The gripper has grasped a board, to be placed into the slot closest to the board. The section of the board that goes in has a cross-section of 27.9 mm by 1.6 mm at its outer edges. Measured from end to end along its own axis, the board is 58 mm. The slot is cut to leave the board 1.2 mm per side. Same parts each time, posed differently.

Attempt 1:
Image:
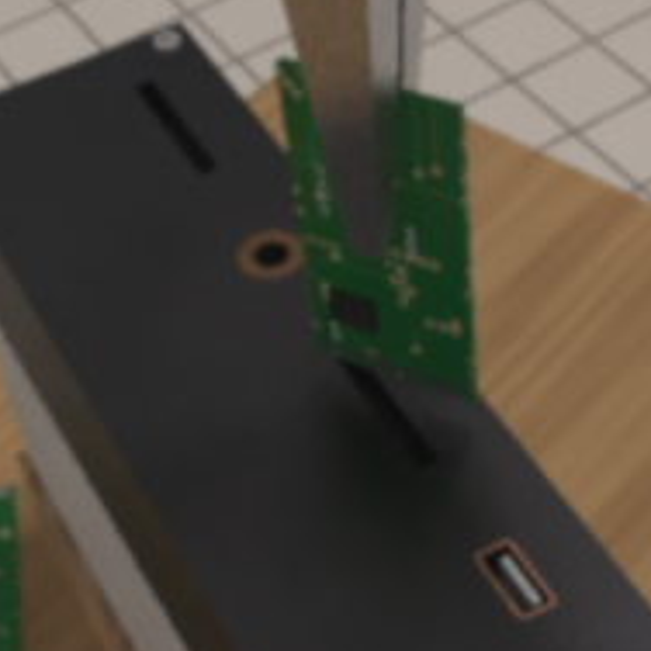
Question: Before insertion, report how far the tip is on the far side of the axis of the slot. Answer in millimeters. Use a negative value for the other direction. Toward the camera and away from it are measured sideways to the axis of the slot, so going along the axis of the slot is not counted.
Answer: 1

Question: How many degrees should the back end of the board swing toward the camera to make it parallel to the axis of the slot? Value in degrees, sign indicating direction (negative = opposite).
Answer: 0

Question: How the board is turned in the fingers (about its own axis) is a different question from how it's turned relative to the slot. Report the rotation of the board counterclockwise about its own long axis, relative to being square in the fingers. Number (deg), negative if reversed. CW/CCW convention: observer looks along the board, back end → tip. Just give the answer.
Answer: -8

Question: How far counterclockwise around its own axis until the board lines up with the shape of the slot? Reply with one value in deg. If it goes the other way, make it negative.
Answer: -34

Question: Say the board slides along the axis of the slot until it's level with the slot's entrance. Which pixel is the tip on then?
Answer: (398, 400)

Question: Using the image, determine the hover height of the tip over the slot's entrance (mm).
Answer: 6 mm

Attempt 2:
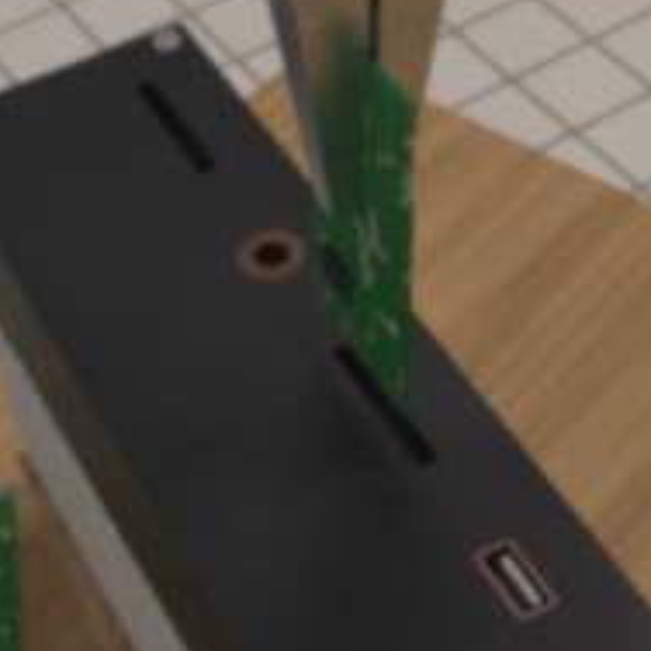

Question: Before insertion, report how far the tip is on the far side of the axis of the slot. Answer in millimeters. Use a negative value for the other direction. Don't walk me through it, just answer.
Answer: 1

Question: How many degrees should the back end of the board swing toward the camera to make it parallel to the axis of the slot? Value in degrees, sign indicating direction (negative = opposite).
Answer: 1

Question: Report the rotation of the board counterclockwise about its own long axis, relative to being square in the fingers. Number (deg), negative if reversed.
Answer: 0

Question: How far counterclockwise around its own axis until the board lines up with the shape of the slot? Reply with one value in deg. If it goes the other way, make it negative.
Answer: 0

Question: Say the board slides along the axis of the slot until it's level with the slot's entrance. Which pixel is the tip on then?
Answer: (367, 402)

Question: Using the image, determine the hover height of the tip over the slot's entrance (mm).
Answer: 11 mm

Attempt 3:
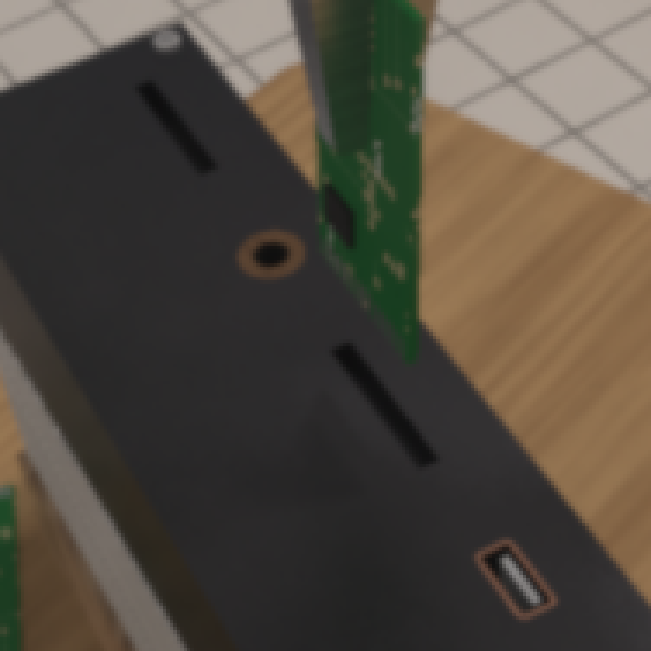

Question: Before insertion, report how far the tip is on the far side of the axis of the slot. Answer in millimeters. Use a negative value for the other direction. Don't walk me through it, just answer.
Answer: -4

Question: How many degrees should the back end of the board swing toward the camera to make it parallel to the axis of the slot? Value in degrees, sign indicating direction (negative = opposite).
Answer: 2

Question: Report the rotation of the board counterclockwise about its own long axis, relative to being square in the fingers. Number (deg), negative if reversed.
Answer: 0

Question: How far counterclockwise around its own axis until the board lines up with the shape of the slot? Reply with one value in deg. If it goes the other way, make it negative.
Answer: 0

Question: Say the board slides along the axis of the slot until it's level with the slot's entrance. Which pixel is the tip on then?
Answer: (377, 423)

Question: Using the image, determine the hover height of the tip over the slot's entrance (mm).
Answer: 27 mm

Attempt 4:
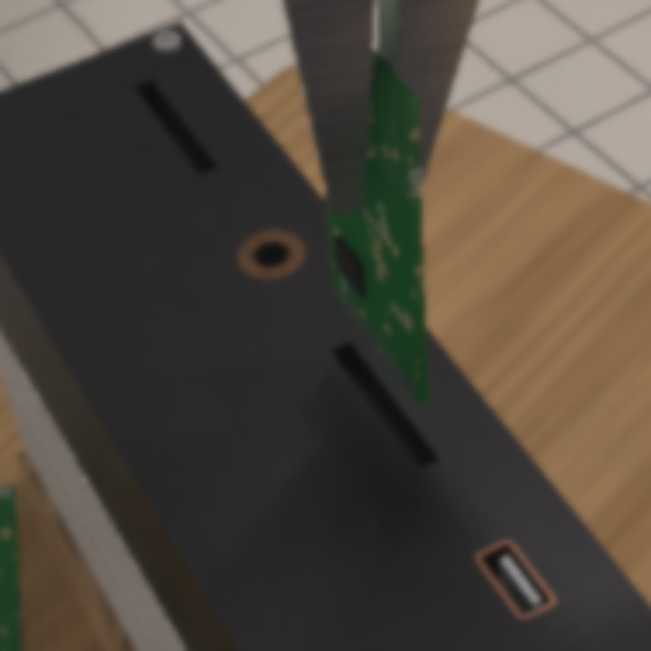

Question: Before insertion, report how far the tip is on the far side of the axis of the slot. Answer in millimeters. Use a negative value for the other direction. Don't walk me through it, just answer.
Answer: 0

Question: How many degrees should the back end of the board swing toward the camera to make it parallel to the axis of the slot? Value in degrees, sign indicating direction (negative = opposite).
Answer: 0

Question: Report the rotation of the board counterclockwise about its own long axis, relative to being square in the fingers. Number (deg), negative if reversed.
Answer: 16

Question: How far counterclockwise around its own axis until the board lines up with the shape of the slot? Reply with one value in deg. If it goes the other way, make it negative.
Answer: 0

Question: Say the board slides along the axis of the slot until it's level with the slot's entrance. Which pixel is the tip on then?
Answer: (384, 404)

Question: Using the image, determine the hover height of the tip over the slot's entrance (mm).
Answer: 13 mm

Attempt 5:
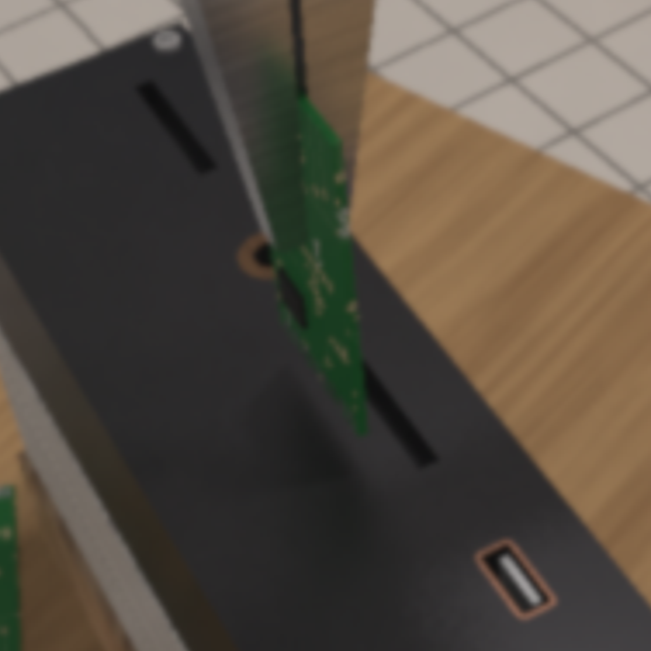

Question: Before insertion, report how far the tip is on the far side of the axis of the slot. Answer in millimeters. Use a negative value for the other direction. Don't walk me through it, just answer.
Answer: -1

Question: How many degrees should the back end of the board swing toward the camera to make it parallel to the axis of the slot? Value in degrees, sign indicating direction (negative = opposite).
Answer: 0

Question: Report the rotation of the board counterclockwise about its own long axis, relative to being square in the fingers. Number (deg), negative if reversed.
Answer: 0

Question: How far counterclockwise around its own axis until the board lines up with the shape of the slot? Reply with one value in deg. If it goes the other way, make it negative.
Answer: 1

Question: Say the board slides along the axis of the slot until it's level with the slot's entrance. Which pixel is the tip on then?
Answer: (327, 414)

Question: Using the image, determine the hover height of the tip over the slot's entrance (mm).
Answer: 9 mm

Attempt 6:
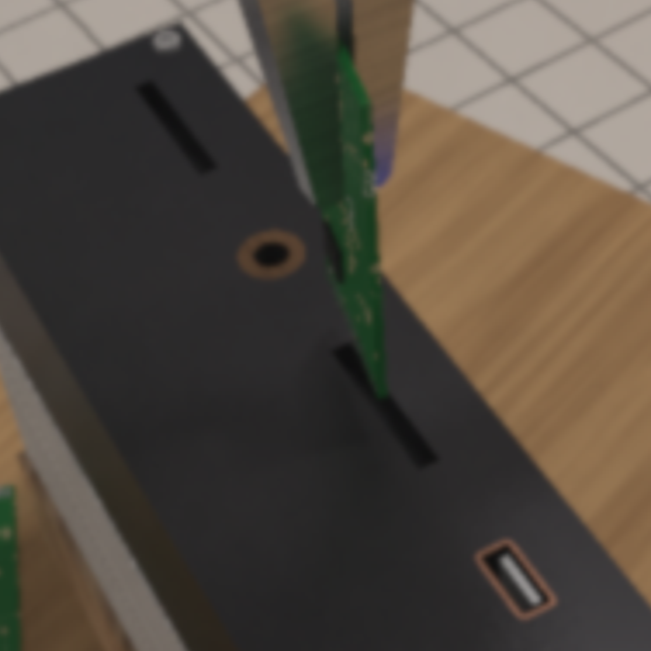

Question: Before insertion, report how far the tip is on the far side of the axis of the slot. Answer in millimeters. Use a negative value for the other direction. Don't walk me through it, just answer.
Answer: 6

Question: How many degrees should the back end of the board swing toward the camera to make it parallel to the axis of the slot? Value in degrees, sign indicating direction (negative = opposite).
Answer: -1

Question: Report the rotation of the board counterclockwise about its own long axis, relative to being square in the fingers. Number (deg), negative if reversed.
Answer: -11

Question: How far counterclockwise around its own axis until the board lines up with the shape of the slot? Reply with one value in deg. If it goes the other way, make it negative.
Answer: 11

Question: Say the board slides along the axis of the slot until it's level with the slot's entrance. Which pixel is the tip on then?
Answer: (360, 378)

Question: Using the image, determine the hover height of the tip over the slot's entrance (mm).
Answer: 10 mm

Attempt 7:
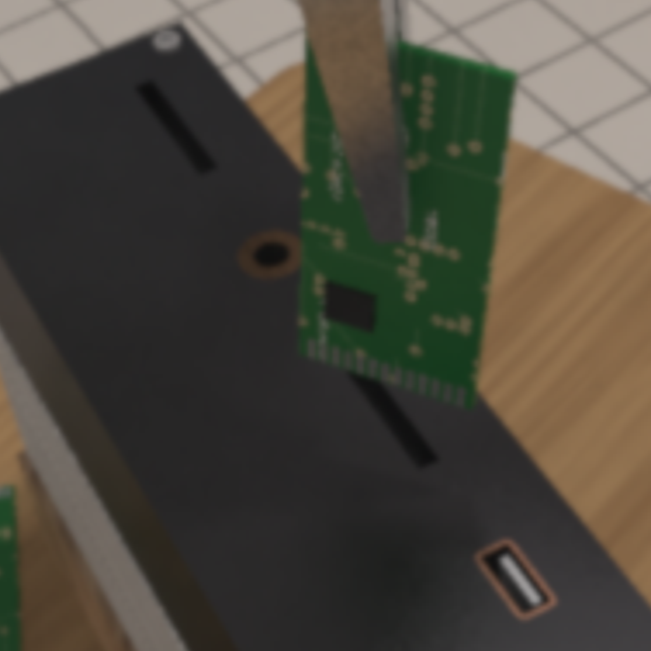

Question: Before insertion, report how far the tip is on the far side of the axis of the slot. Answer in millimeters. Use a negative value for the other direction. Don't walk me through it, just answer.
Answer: -12

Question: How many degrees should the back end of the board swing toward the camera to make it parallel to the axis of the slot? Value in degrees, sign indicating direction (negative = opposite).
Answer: 3

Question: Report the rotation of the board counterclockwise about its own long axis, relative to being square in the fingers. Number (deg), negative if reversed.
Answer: -15

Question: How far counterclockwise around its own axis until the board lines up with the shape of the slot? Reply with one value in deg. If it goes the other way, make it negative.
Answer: -39

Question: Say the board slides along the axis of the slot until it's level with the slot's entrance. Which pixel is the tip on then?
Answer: (392, 460)

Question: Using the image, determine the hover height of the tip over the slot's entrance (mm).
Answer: 19 mm
